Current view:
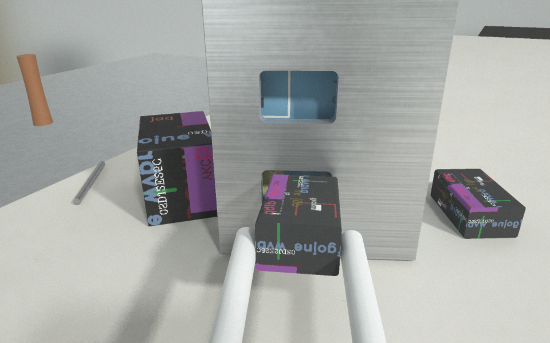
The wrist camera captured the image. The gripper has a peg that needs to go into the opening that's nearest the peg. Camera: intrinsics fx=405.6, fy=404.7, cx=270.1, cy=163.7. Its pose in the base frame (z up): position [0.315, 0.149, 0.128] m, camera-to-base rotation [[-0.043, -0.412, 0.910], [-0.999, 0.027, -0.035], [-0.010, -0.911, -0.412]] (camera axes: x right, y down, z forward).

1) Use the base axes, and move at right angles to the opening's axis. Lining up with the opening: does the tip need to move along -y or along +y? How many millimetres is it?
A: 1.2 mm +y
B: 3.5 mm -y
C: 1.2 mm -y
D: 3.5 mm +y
D

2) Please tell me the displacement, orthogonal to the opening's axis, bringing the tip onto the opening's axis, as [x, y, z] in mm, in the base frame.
[0.4, 3.5, -1.1]

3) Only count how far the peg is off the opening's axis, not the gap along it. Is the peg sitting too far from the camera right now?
No

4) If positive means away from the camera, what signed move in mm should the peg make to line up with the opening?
+1.1 mm

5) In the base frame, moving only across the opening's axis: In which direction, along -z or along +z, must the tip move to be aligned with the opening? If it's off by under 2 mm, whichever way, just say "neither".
neither

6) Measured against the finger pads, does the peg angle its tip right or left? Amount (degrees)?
right, 3°

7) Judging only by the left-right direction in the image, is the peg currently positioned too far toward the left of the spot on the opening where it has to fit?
No

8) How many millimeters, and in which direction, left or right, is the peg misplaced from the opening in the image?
3.5 mm, right

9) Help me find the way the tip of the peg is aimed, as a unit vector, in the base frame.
[0.98, -0.17, -0.10]

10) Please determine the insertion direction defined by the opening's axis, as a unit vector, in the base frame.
[0.99, -0.11, 0.00]

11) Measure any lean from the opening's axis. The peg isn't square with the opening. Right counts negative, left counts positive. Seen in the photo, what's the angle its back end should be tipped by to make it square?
-3°

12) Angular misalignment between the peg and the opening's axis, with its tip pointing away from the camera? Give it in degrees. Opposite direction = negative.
+6

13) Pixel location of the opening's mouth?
(296, 192)

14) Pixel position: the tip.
(303, 195)

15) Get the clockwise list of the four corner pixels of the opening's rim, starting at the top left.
(260, 170), (333, 171), (330, 214), (261, 212)

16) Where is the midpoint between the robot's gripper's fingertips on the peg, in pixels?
(298, 237)

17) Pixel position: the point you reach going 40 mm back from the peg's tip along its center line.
(298, 239)

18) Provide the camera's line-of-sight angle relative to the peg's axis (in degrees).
23°

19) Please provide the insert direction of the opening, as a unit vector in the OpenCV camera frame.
[0.07, -0.41, 0.91]

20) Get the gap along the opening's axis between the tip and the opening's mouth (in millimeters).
4.5 mm

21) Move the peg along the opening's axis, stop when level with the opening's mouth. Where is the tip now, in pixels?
(303, 191)

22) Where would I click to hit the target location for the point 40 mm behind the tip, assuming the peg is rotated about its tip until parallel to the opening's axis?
(304, 248)
